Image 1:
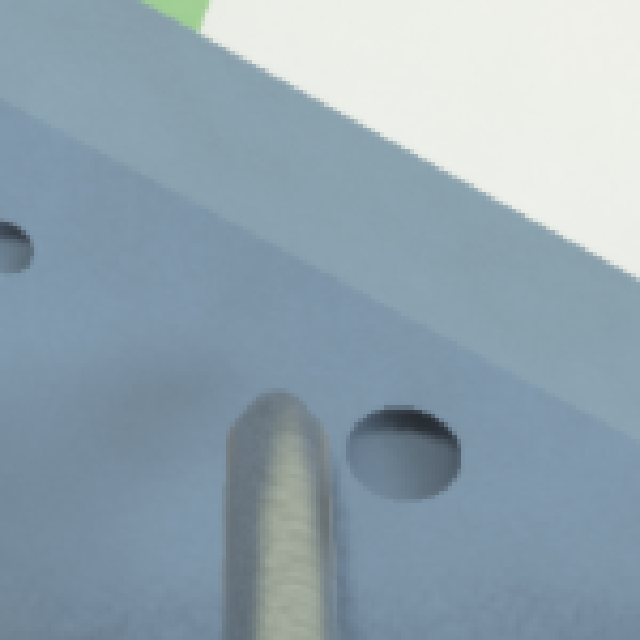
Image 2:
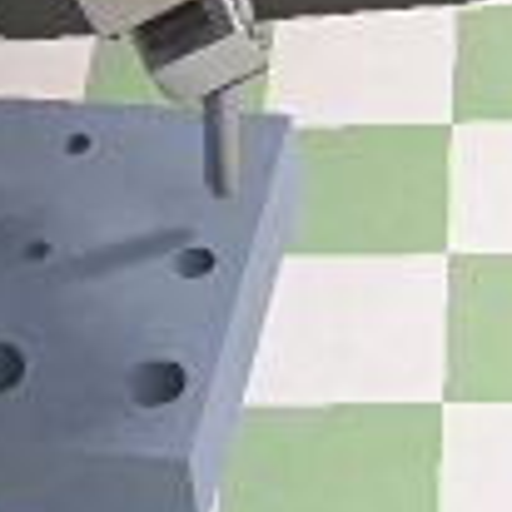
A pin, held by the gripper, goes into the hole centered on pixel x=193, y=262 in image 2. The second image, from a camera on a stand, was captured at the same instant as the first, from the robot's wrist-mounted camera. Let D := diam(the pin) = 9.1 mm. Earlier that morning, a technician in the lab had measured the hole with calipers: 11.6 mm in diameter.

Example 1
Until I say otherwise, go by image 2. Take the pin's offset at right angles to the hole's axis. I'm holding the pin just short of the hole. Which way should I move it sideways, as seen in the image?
Left.
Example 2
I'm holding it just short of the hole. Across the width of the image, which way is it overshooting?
To the right.
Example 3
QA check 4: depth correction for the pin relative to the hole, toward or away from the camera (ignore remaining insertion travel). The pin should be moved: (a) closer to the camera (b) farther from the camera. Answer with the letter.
a
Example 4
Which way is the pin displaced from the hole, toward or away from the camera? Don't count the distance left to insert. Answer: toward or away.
away
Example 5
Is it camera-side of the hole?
No.
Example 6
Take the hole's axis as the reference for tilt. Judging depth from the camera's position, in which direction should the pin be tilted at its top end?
Away from the camera's position
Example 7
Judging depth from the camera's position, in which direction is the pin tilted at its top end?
Toward the camera's position
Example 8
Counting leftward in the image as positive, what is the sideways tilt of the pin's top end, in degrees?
-4°
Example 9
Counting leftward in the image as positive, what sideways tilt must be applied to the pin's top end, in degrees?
4°
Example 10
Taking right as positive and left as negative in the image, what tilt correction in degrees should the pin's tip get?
4°
